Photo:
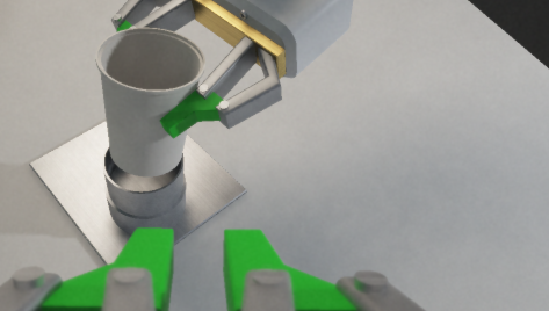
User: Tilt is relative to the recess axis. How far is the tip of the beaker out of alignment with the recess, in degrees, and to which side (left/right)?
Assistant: 6 degrees, left
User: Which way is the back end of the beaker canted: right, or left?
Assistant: It's canted right.
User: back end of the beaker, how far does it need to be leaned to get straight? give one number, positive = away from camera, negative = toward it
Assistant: -6°
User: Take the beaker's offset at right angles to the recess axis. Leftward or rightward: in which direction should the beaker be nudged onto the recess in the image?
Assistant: Leftward
